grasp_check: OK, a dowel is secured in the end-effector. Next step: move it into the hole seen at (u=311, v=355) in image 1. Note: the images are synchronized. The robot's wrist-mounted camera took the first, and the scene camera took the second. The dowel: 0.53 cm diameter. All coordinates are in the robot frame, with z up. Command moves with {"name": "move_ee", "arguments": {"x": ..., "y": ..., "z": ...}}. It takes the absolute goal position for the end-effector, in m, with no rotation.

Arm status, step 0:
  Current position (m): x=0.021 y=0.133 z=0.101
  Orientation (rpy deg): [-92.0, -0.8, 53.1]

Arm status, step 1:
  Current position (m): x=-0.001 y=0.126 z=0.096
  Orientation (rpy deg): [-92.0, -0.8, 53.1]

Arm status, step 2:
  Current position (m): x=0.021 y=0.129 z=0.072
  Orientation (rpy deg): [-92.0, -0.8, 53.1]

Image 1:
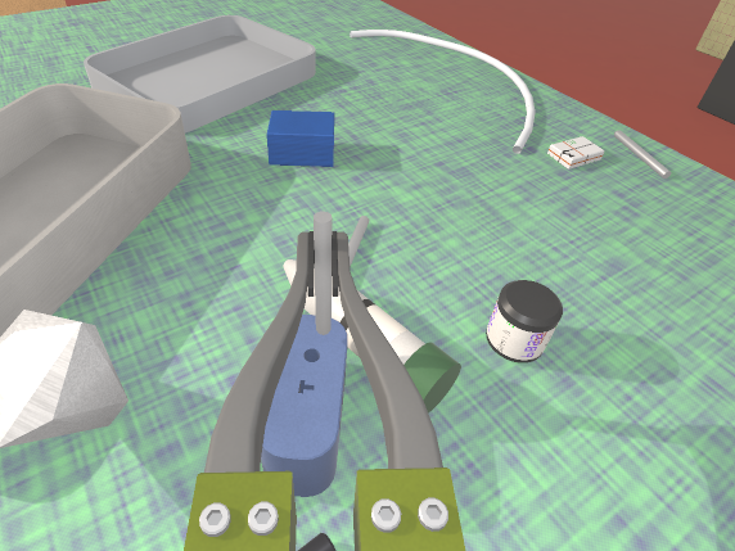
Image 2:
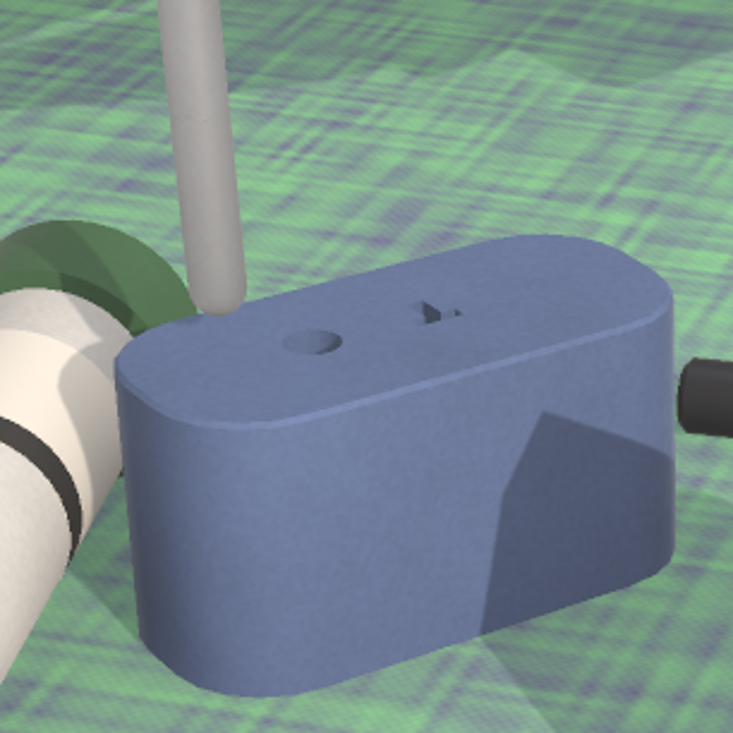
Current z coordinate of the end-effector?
0.072

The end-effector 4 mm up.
{"name": "move_ee", "arguments": {"x": 0.021, "y": 0.129, "z": 0.076}}

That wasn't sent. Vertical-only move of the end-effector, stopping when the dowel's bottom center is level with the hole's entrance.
{"name": "move_ee", "arguments": {"x": 0.021, "y": 0.129, "z": 0.068}}

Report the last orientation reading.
[-92.0, -0.8, 53.1]
